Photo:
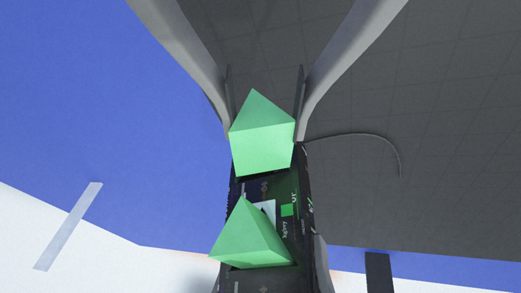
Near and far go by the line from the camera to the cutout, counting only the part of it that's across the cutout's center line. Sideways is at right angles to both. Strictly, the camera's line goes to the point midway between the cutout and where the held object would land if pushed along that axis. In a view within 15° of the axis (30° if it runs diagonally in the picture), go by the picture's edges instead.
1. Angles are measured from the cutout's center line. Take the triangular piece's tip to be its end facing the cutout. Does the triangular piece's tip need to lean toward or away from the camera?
It needs to lean toward the camera.
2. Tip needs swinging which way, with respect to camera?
Toward the camera.
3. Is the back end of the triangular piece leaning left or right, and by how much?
Right, 21°
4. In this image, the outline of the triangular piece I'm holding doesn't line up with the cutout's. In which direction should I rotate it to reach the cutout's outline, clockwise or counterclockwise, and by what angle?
Clockwise, 13°.
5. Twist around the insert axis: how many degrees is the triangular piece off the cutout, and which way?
13°, counterclockwise
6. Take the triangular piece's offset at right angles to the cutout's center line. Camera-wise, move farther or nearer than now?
Farther
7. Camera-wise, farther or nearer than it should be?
Nearer
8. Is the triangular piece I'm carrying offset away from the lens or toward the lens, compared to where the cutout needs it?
It's offset toward the lens.
